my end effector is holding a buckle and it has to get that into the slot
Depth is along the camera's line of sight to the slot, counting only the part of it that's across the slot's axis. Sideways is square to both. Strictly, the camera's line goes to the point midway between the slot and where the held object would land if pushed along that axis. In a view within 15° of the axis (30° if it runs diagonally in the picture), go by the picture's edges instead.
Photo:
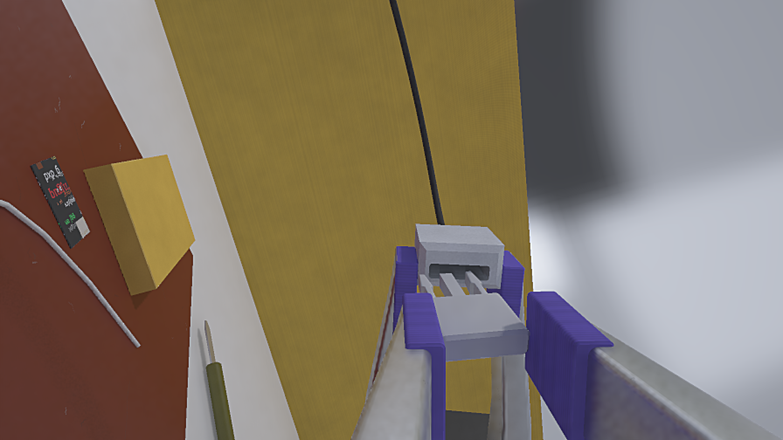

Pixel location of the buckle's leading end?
(444, 279)

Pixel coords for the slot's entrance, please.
(459, 272)

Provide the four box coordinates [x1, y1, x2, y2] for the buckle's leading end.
[418, 271, 471, 287]

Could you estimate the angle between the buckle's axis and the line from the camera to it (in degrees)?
29.0

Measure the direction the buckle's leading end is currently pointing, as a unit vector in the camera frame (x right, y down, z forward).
[-0.14, -0.29, 0.95]

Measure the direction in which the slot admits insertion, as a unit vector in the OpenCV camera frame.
[0.01, -0.20, 0.98]

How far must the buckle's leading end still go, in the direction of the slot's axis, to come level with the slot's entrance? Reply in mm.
2.1 mm

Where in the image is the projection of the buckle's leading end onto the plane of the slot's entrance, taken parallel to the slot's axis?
(444, 277)

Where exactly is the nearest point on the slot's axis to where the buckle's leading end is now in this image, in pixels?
(460, 274)

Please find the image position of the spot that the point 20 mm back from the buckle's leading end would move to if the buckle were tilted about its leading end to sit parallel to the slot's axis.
(452, 300)

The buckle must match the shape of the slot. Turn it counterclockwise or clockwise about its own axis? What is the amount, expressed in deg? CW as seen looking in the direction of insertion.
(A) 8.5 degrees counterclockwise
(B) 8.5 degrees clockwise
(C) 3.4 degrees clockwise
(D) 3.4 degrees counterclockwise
C

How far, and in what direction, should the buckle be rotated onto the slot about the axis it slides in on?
3.4 degrees clockwise

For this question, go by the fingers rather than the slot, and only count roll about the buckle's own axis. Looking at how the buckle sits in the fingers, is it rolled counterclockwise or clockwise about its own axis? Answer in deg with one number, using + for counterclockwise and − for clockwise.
-0.4

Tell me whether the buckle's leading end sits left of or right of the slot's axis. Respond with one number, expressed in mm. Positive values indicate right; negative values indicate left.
-5.7

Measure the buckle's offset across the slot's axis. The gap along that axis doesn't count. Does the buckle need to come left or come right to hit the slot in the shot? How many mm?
Right, 5.7 mm

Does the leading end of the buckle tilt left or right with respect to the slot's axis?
Left

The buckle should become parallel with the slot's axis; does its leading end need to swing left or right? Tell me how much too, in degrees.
5.7 degrees right

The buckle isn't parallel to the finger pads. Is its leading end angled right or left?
Left

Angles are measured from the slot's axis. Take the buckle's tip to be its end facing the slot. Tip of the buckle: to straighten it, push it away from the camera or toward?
Away
